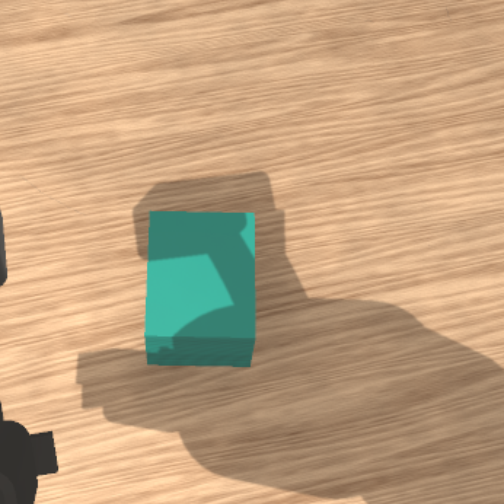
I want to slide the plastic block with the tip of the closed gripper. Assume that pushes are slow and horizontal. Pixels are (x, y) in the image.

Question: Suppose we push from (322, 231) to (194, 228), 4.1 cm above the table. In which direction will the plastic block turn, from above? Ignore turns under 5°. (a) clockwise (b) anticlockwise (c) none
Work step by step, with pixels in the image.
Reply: In the image, it goes mostly left.
The center of mass is at (200, 289). Projected to the push's height, it's at (200, 275).
The push's line passes above the center of mass.
Pushing left, above the center of mass, turns it counterclockwise.
Answer: b
